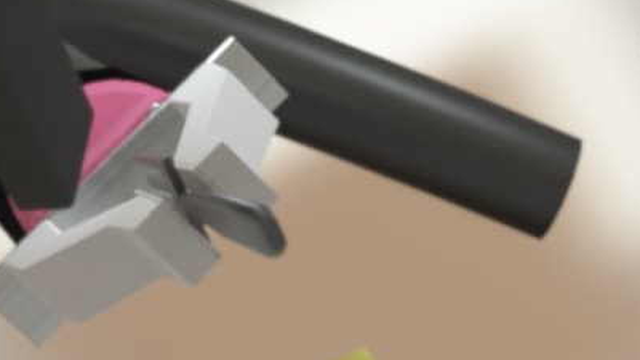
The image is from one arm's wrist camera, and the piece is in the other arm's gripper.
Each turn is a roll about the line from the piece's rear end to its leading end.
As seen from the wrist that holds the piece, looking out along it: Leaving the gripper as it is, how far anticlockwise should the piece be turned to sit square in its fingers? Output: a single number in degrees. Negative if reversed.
-21

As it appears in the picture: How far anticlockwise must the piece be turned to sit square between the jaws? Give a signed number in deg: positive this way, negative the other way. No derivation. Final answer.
21

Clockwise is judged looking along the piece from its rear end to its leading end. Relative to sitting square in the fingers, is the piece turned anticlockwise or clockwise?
anticlockwise
